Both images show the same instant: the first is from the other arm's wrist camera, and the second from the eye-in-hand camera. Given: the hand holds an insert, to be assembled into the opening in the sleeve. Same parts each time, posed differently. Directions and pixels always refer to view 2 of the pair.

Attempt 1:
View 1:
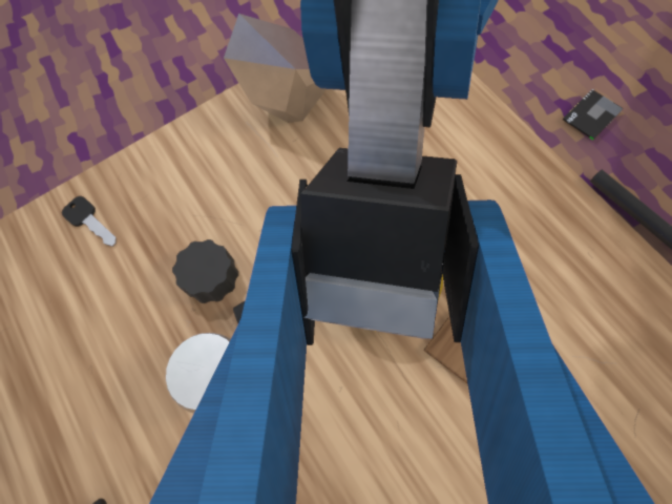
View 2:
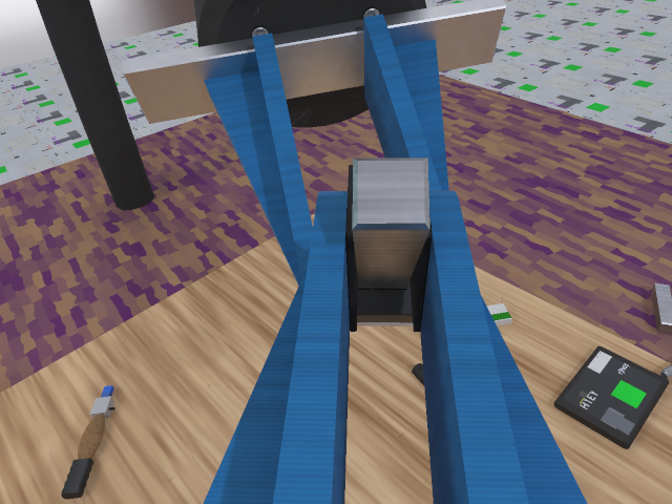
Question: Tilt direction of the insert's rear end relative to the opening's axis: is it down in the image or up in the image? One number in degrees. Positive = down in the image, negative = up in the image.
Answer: 0

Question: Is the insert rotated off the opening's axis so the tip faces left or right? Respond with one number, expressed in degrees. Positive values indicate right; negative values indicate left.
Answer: 0

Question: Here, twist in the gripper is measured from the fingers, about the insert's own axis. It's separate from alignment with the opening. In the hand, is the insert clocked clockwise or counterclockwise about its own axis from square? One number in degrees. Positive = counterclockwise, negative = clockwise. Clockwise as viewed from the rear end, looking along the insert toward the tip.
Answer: 0

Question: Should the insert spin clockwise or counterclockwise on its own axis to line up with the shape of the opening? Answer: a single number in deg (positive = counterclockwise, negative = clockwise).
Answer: 0

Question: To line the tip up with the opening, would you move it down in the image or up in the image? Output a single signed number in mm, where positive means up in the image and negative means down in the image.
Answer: 0.0

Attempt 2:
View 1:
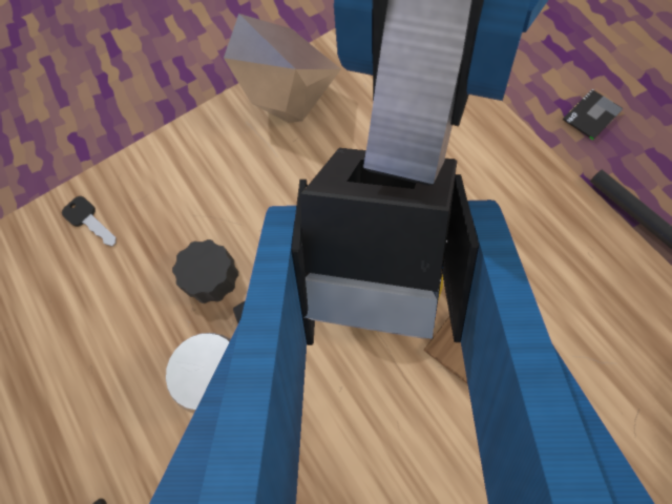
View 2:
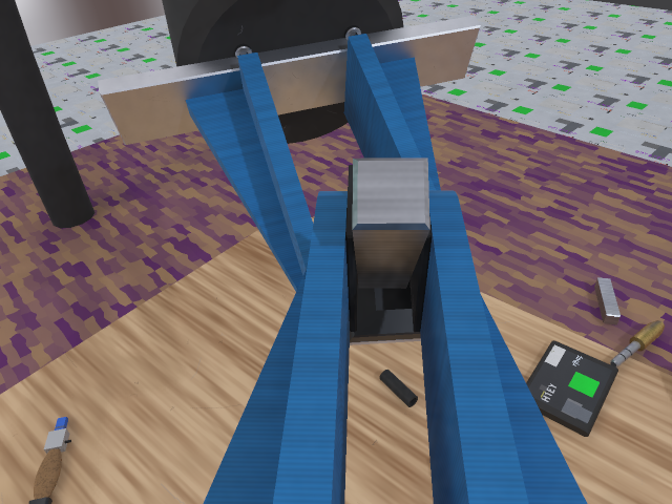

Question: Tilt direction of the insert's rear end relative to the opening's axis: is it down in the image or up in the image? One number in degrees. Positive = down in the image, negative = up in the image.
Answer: 1

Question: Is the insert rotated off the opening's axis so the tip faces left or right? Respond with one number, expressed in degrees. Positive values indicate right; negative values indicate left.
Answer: 6

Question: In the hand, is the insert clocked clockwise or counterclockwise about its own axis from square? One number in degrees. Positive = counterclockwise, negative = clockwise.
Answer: 0

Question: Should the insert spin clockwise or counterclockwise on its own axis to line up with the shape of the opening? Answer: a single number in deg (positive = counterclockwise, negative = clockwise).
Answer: 4

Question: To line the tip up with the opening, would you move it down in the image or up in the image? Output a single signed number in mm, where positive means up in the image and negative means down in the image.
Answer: -3.8

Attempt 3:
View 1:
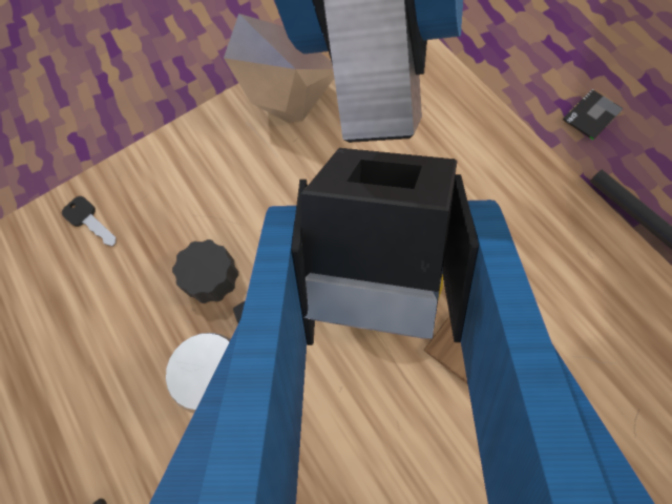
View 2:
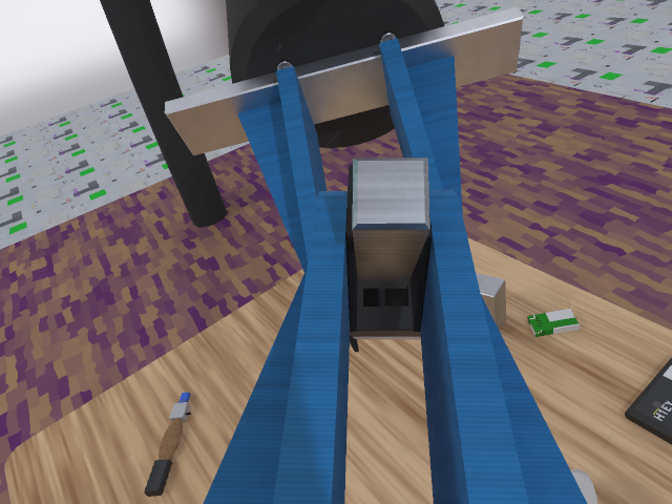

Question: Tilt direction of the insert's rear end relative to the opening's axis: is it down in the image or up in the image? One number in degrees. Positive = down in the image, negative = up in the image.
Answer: 1

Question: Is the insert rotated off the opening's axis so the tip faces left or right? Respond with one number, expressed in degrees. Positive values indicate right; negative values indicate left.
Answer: -9

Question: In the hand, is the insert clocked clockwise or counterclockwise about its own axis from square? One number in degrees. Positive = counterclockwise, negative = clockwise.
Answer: 0

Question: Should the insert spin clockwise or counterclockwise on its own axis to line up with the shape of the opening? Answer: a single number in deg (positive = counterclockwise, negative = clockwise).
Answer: 0

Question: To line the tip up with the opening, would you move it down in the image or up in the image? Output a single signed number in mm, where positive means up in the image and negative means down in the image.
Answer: -2.5

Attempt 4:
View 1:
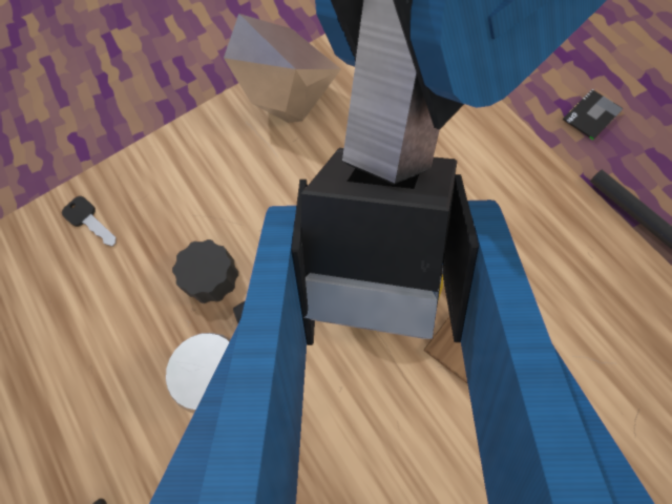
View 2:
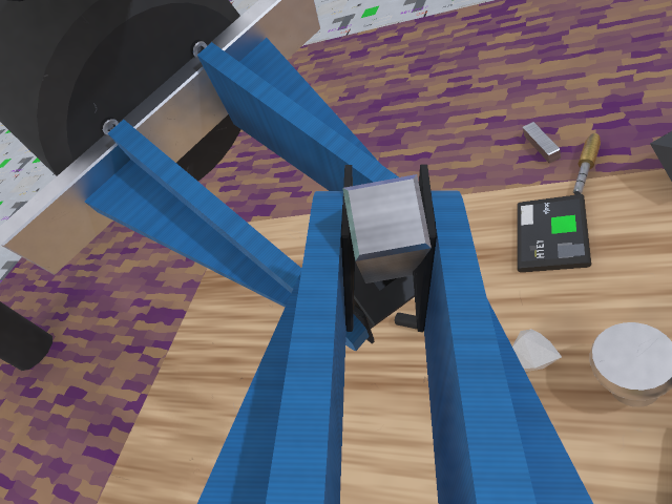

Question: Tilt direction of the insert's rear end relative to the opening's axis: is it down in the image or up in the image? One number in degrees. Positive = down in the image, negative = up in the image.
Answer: 4

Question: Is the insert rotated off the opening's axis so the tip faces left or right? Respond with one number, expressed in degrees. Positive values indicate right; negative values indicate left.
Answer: 5

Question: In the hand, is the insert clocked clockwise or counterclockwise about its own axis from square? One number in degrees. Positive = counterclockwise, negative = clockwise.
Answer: 10

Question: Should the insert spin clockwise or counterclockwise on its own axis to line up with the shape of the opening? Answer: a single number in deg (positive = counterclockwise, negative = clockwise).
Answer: 26

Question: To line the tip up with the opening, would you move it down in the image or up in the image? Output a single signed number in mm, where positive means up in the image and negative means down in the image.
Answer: 0.0
